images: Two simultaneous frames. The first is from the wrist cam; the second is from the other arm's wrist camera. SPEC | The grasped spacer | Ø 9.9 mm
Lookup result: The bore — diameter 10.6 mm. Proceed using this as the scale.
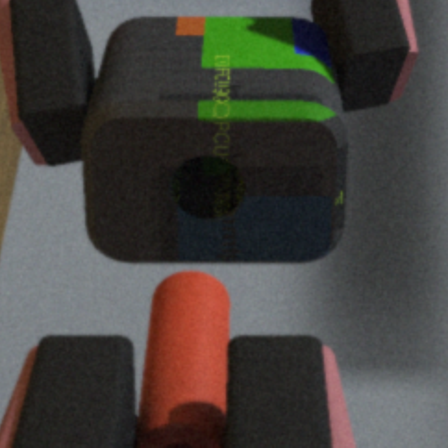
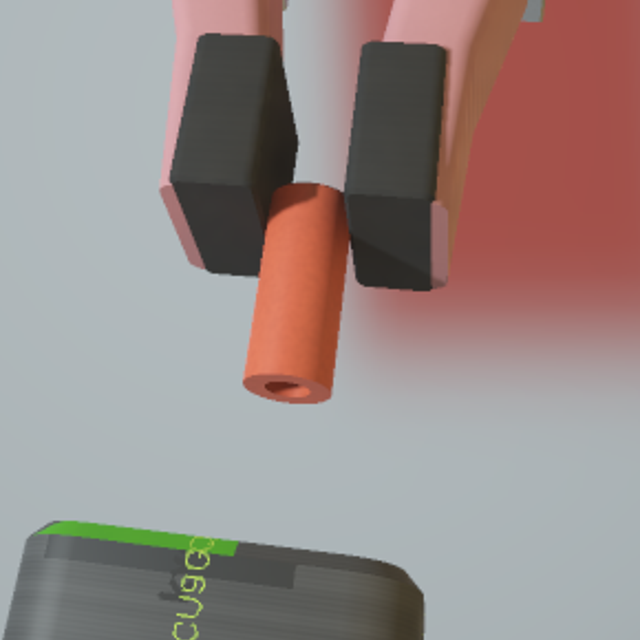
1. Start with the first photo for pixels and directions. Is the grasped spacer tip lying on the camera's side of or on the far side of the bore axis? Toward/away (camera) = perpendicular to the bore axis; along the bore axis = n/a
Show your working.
The first photo: tip at [190, 303], bore at [207, 189]
The second photo: tip at [287, 389], bore at [243, 565]
Let g be the gap along the axis, d the offset away from the first photo's camera, and s the offset to the right in the first photo
s ≈ -1.2 mm
In the first photo it looks 13.9 mm out along the axis: 0.58 g + 0.82 d + 0.01 s = 13.9
In the second photo it looks 18.7 mm out along the axis: 0.99 g - 0.16 d - 0.04 s = 18.7
Solving: g = 19.4 mm, d = 3.3 mm
So: far side
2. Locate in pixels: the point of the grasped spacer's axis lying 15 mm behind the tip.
[184, 397]
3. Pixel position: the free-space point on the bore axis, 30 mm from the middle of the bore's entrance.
[198, 344]
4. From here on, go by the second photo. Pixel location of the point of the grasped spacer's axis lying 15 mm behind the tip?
[304, 265]
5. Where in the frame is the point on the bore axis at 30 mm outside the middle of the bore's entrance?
[283, 288]
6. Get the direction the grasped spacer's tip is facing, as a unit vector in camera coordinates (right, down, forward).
[-0.14, 0.85, -0.51]
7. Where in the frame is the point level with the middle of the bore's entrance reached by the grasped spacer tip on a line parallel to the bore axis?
[261, 573]
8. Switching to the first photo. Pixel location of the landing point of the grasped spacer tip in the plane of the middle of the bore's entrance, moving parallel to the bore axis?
[197, 208]
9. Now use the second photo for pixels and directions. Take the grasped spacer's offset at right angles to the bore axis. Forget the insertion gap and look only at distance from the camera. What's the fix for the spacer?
Move it toward the camera.
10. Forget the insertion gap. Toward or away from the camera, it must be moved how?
Toward the camera
